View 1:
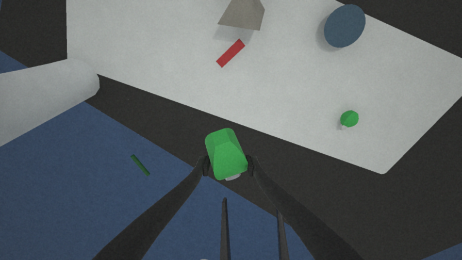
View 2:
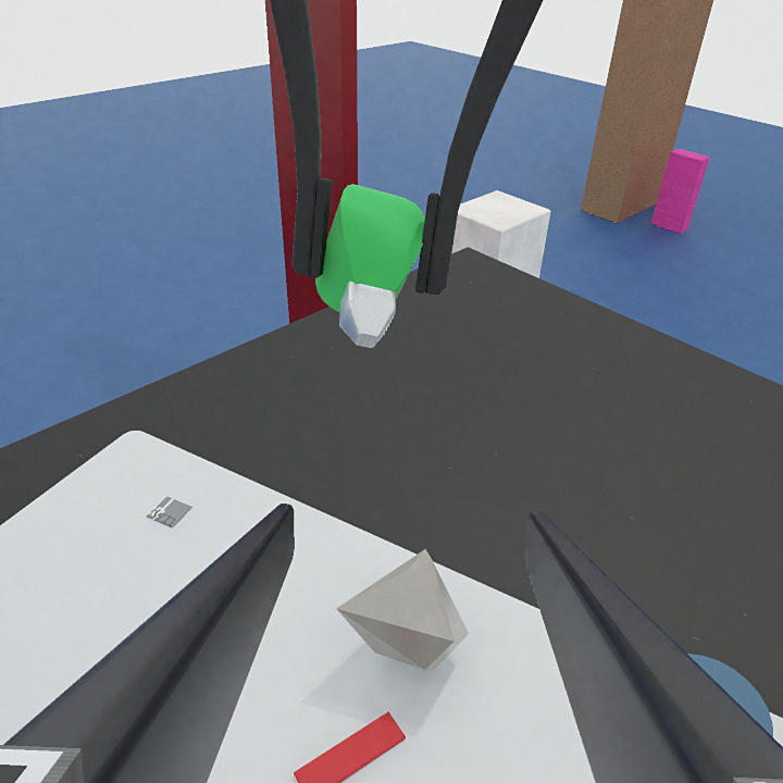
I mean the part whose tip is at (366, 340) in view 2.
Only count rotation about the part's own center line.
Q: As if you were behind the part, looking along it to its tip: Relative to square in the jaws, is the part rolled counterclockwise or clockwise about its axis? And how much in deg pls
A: counterclockwise, 17 degrees
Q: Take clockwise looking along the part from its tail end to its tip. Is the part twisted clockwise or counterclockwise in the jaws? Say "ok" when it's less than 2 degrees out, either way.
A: counterclockwise
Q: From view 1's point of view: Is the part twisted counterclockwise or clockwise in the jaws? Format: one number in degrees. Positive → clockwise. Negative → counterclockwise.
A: -17
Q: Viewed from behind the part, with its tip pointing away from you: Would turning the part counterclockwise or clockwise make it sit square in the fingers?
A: clockwise
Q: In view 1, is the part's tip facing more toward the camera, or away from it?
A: away
